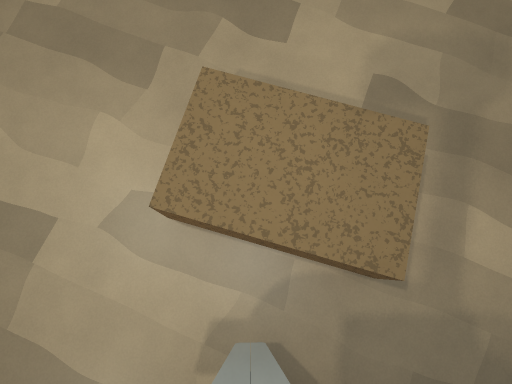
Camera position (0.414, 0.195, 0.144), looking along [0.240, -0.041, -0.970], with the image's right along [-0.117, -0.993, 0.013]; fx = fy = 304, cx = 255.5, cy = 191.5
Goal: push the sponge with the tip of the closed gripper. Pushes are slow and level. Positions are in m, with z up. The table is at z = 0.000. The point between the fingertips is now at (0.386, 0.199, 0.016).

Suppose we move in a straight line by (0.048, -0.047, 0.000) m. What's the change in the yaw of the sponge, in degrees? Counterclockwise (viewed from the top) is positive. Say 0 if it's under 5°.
22
